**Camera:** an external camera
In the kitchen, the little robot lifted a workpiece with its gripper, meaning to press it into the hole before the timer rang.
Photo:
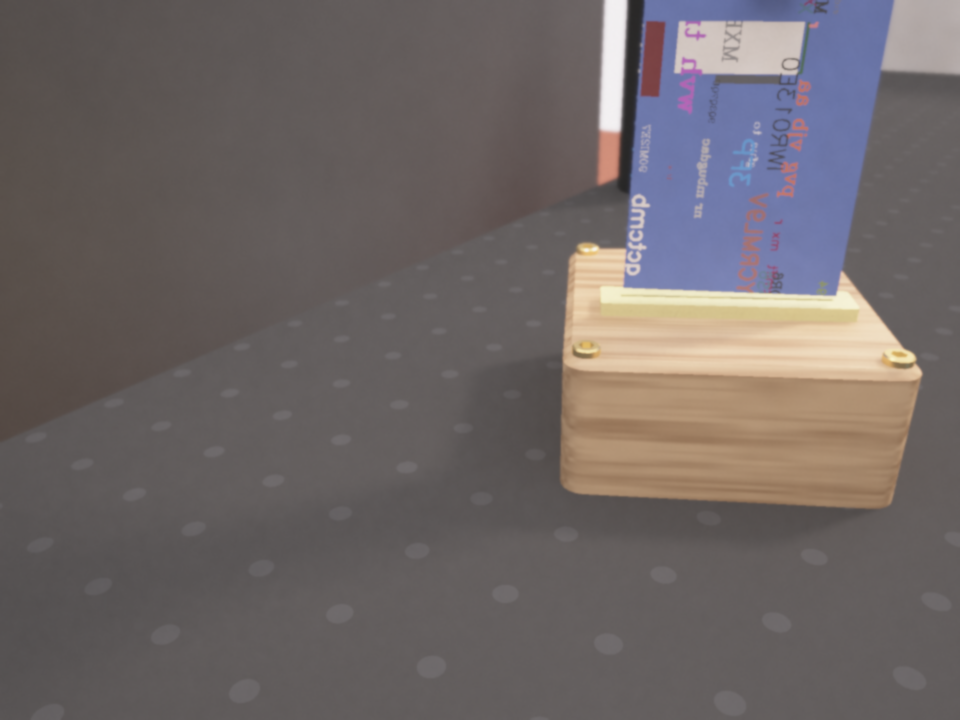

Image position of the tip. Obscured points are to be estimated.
(728, 292)
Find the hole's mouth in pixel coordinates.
(725, 297)
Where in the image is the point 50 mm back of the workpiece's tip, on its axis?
(755, 91)
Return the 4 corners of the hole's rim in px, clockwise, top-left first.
(624, 294), (827, 298), (829, 300), (624, 296)
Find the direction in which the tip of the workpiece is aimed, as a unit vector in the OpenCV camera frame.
[0.00, 0.90, 0.43]
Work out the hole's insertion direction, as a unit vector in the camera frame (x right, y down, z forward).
[0.02, 0.90, 0.44]
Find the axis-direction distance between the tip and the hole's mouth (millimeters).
3 mm
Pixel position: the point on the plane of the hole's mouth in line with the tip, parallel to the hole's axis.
(727, 301)
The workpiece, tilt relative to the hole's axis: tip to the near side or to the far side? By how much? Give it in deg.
Near side, 1°
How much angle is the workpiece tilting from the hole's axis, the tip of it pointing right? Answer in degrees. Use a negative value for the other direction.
-1
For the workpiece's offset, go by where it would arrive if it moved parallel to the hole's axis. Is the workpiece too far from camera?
No
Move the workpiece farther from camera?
Yes
